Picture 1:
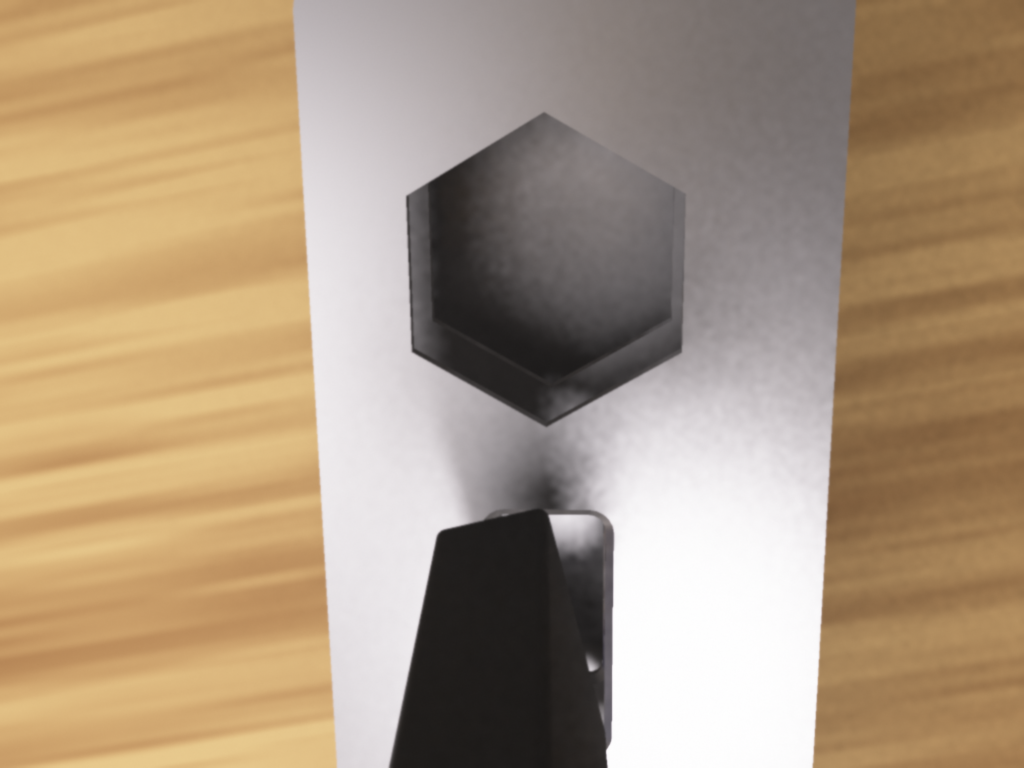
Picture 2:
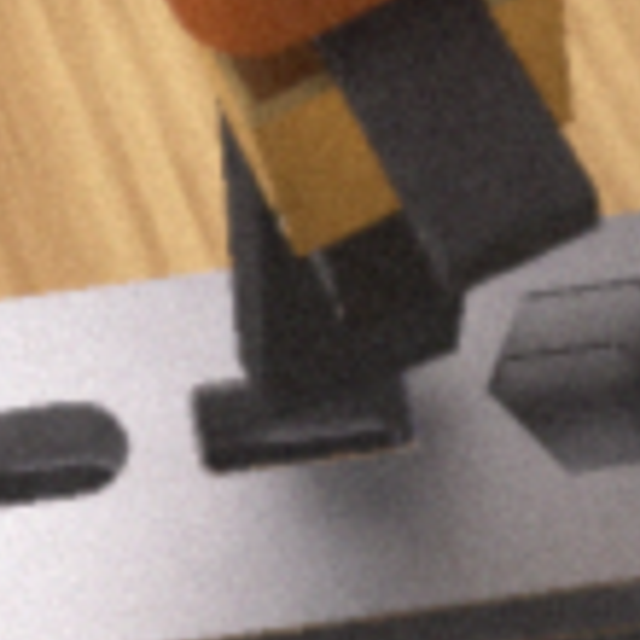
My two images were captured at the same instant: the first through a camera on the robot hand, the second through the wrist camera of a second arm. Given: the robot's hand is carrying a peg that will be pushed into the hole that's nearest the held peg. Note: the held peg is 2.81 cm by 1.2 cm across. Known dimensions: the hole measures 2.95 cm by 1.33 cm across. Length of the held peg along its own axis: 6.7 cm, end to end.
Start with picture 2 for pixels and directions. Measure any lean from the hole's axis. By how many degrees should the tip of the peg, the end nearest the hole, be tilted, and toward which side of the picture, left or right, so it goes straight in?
2° to the left
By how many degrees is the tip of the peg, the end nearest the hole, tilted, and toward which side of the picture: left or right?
2° to the right
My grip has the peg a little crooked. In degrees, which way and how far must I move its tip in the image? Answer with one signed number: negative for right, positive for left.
2°
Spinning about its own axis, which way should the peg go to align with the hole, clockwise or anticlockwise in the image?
It should go clockwise.
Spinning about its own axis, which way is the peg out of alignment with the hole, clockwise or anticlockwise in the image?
It's out anticlockwise.
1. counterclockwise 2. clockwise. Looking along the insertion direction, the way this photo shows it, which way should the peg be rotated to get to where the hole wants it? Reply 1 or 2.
2
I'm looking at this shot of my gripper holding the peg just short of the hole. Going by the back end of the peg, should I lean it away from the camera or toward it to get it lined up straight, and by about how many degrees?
Away from the camera, 3°
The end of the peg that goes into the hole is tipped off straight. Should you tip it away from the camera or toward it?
toward
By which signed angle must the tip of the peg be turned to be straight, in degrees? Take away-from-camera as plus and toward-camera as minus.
-3°
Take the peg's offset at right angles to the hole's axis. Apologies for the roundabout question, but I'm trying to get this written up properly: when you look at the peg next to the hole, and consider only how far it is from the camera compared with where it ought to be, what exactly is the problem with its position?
It's too far from the camera
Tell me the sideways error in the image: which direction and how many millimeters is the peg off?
Right, 5.2 mm
